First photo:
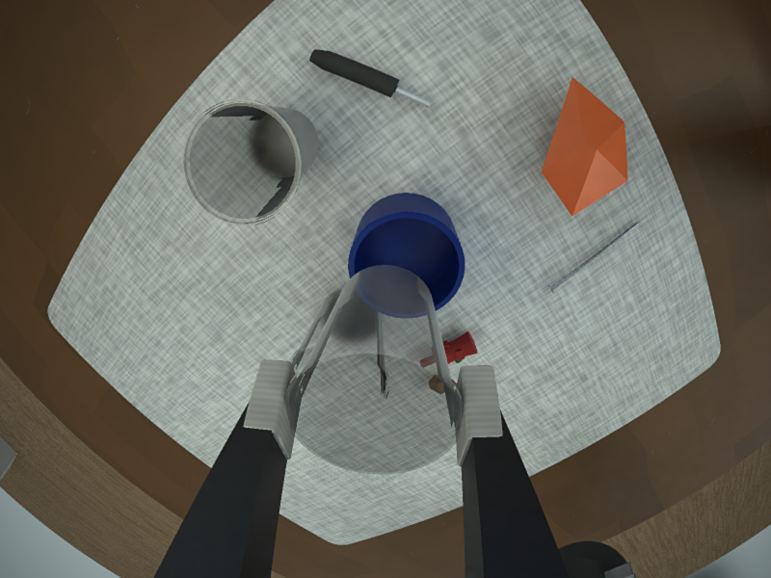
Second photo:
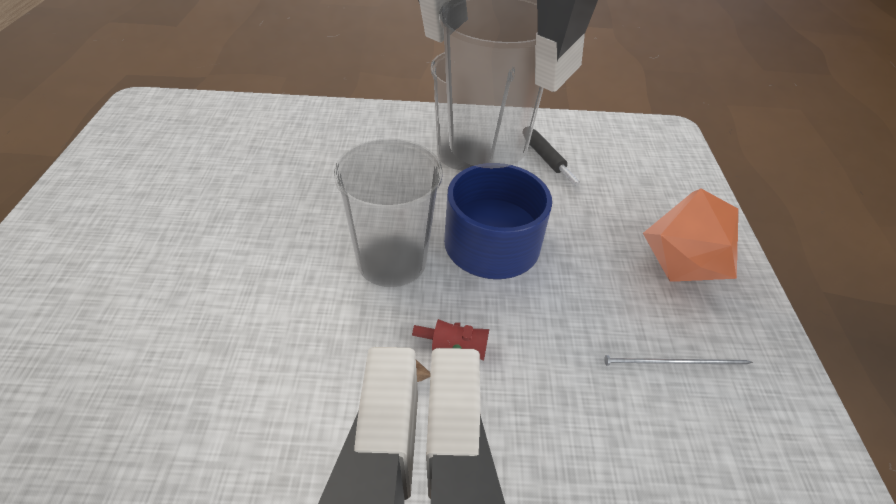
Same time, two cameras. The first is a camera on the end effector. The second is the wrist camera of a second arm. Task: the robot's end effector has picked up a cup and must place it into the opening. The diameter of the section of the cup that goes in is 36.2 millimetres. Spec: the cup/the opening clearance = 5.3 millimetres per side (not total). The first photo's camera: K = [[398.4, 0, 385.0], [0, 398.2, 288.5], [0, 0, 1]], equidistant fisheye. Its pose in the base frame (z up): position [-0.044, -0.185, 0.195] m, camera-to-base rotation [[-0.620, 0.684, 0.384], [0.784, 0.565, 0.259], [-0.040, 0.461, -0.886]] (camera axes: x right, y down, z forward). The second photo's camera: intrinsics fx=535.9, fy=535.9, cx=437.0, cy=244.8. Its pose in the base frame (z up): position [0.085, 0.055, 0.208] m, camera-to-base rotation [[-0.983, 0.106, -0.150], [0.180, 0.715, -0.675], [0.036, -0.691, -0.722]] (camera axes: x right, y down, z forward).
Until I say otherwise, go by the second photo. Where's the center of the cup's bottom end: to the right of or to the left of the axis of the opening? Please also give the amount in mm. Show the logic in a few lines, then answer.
Tip at (488, 144), opening at (499, 194)
Gap along the axis ≈ 28.4 mm
Pushed straight in, it lands at (482, 191)
Its miss has a component of 17.6 px left
Scale that way ≈ 2.01 px/mm
Offset = 17.6 / 2.01 = 8.8 mm
Final answer: 8.8 mm left
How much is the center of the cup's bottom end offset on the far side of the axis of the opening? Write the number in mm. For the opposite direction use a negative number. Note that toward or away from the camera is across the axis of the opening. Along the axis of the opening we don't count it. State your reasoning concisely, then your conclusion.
The second photo: tip at (488, 144), opening at (499, 194)
The first photo: tip at (386, 307), opening at (406, 268)
Let g be the gap along the axis, d the offset away from the second photo's camera, and s the offset to the right in the second photo
s ≈ -8.7 mm
In the second photo it looks 22.3 mm out along the axis: 0.76 g + 0.65 d + 0.01 s = 22.3
In the first photo it looks 14.9 mm out along the axis: 0.42 g - 0.79 d - 0.45 s = 14.9
Solving: g = 28.4 mm, d = 1.2 mm
Final answer: 1.2
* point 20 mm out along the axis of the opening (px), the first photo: (407, 289)
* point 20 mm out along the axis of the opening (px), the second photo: (504, 162)
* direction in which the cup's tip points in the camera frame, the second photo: [-0.02, 0.70, 0.72]
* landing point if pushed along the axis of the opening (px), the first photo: (388, 275)
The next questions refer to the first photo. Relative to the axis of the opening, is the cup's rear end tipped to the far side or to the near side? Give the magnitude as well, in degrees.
0°
